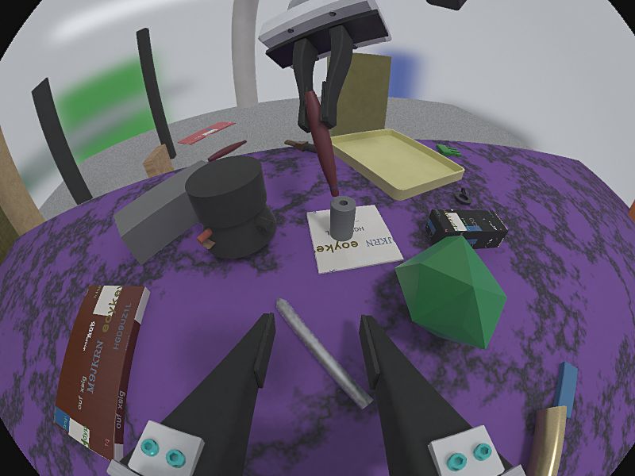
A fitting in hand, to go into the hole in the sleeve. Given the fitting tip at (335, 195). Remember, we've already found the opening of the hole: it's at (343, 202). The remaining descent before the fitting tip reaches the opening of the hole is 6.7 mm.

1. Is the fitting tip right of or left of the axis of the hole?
Left

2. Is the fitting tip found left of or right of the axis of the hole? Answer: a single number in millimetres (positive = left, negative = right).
5

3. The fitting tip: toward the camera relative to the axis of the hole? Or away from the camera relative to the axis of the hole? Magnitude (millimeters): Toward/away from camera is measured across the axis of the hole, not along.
2 mm toward

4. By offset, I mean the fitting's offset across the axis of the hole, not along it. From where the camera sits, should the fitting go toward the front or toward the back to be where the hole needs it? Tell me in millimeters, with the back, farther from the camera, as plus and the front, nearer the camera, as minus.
+2 mm

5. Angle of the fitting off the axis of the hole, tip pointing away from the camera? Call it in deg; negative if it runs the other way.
-15

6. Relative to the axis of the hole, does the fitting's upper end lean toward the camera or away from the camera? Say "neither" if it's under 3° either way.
Away

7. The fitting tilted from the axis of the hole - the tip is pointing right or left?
Right
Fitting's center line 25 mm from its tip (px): (326, 158)
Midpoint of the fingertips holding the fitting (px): (316, 127)
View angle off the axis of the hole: 54°
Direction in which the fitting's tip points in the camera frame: [0.23, 0.85, 0.48]
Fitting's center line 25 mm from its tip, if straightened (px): (336, 160)
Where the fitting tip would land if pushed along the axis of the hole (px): (335, 203)
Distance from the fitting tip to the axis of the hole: 6 mm
